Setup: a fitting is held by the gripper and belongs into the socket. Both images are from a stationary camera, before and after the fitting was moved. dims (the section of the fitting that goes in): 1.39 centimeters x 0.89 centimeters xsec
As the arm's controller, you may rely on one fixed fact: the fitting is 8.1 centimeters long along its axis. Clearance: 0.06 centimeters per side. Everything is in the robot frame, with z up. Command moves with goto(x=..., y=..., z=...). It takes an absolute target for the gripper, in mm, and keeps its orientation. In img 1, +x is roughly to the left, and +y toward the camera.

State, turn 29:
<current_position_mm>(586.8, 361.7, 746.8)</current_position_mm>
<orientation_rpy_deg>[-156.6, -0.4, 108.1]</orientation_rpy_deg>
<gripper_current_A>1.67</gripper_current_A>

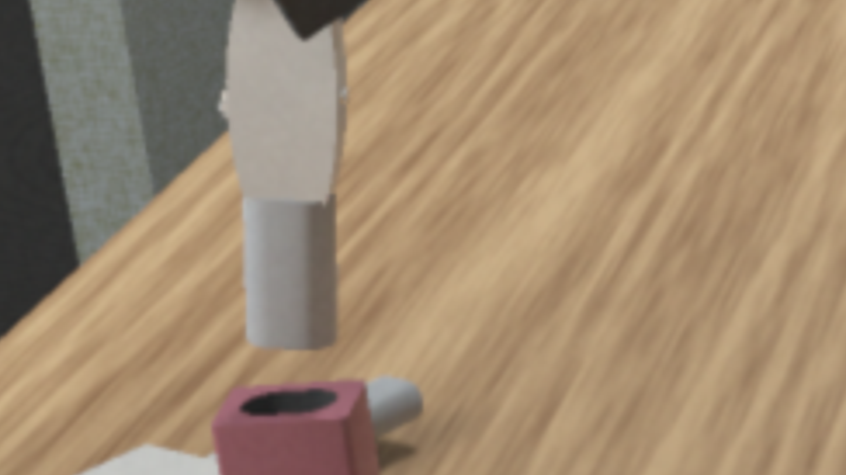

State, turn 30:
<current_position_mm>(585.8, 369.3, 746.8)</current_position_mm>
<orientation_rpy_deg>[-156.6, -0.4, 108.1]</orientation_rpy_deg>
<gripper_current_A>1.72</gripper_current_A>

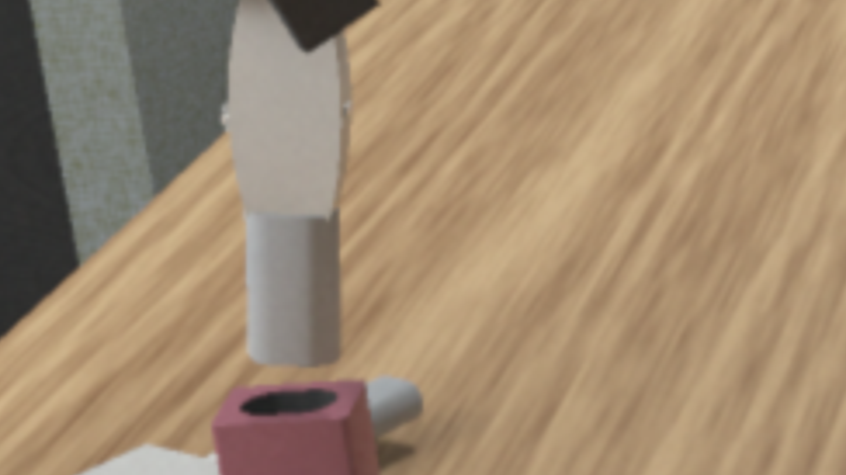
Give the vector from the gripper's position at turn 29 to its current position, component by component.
(-1.0, 7.6, 0.0)

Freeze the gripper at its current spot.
goto(x=585.8, y=369.3, z=746.8)

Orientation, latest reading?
[-156.6, -0.4, 108.1]
